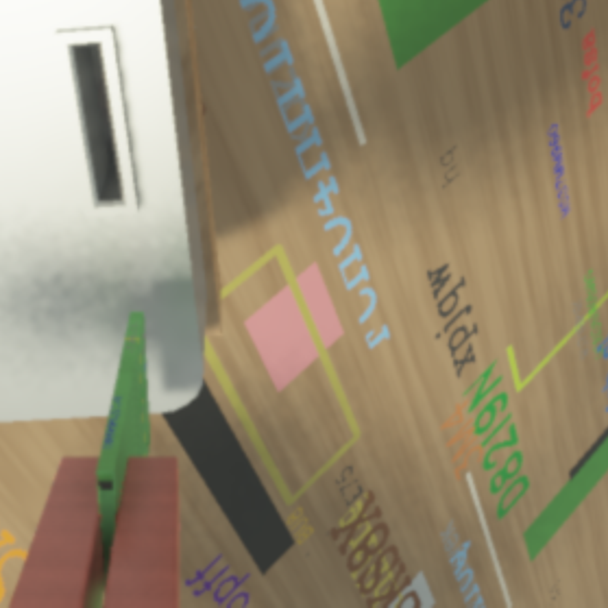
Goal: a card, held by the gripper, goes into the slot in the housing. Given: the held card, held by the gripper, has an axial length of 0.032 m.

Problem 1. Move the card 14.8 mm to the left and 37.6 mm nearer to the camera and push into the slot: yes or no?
No. Swing the card's back end 4.2° further from the camera, pivoting on its leading end. Twist it 4.0° anticlockwise, as seen from its back end. Then make that move, and slide it straight in.
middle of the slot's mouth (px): (97, 128)
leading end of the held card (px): (141, 375)
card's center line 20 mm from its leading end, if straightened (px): (125, 483)
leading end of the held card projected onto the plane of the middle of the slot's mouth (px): (145, 344)
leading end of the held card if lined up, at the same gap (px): (89, 150)
